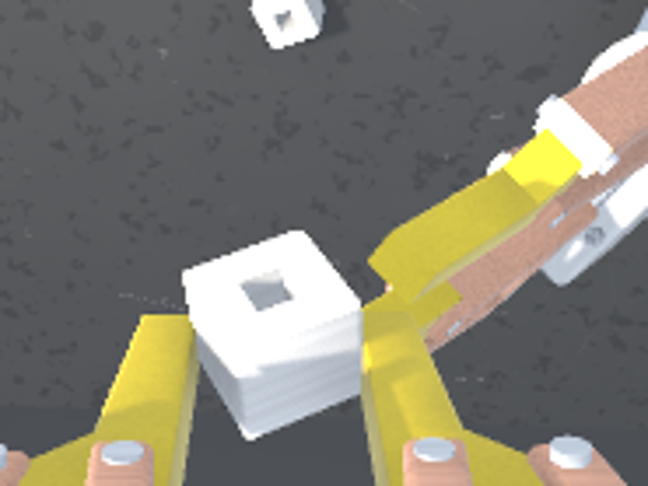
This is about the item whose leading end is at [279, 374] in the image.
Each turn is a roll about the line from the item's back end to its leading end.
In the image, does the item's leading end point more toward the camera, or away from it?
Away
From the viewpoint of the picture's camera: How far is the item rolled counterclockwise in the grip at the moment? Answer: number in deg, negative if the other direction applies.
25
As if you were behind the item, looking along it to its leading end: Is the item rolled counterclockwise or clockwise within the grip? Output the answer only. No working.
Counterclockwise
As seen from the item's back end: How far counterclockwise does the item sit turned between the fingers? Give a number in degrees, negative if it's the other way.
25
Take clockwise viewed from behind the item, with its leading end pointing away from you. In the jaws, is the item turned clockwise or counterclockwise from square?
Counterclockwise
